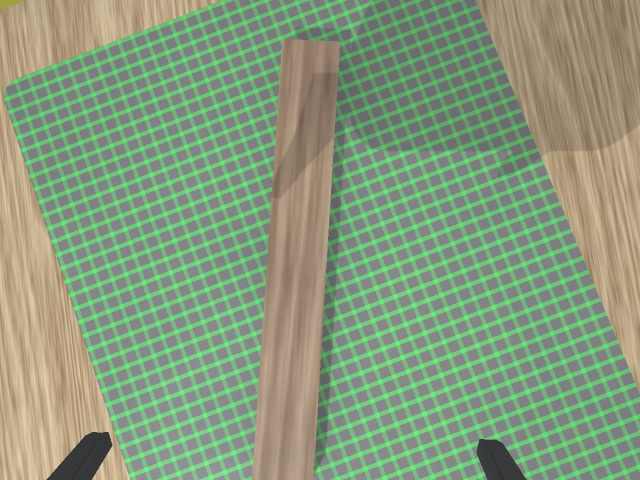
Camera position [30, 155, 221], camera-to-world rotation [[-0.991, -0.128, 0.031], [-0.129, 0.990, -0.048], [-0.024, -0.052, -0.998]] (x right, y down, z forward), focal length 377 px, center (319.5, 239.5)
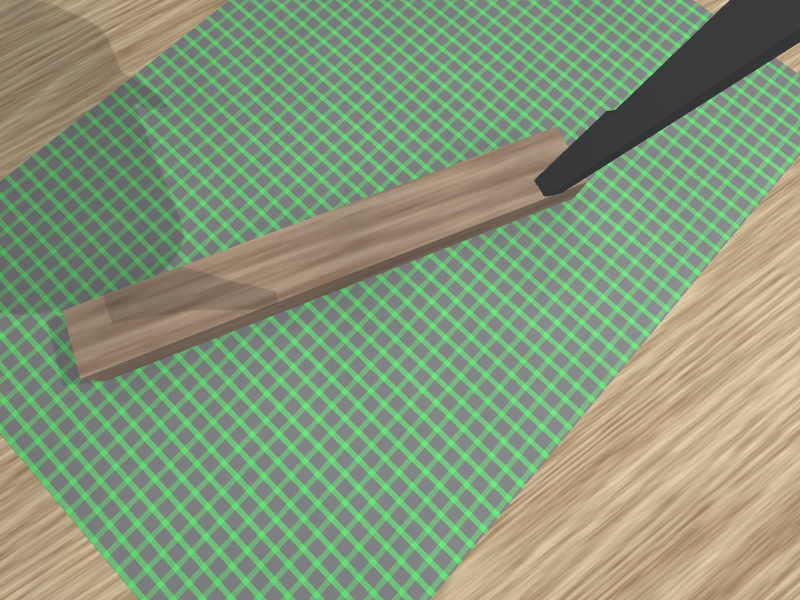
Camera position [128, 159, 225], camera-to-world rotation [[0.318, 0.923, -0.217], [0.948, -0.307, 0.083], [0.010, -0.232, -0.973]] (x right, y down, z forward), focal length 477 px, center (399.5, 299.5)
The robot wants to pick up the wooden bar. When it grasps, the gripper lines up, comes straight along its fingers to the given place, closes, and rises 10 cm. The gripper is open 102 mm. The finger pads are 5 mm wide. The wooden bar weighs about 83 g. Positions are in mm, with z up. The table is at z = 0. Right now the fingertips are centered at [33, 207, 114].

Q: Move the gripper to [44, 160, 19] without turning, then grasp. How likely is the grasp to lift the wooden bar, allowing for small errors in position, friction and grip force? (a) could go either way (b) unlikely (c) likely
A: a

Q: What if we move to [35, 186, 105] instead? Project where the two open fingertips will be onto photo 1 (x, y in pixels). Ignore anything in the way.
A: [134, 354] and [468, 358]

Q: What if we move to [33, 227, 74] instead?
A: [163, 441] and [429, 446]
